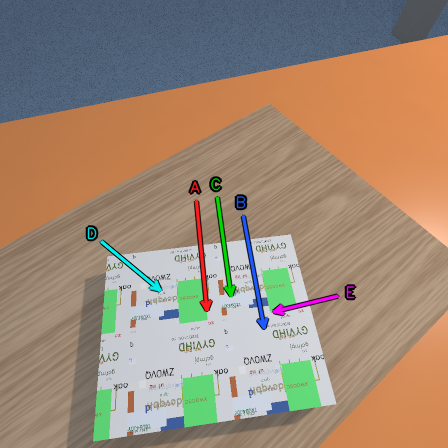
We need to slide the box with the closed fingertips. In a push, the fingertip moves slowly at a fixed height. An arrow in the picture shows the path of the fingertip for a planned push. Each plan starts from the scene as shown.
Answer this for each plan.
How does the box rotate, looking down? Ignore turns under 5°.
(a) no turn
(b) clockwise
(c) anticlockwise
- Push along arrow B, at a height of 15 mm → b
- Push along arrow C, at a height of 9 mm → b
